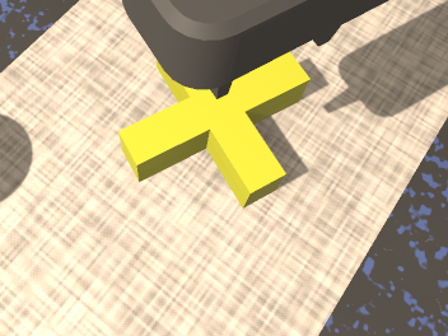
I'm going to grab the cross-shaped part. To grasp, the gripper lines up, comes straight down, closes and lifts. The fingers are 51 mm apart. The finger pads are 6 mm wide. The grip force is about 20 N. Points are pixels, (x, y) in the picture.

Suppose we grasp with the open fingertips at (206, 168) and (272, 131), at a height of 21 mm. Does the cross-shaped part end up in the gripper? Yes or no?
Yes
